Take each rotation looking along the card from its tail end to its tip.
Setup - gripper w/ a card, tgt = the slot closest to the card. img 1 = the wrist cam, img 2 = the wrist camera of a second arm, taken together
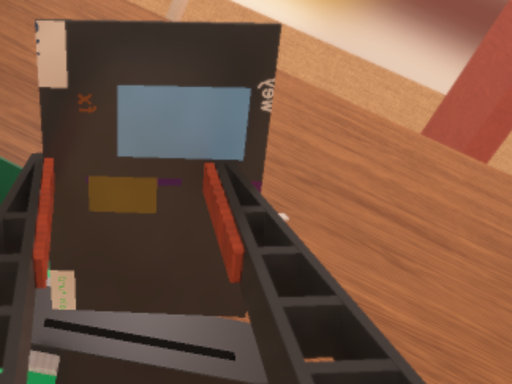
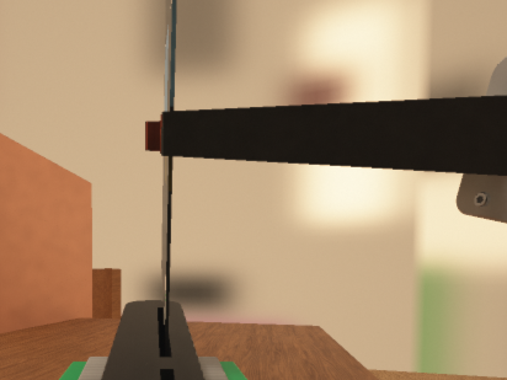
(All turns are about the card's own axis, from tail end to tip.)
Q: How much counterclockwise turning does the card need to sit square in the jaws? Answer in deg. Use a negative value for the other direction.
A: +6
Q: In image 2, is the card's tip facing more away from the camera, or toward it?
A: Away
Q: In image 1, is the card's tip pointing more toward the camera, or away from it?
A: Away
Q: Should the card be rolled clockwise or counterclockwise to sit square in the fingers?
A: Counterclockwise
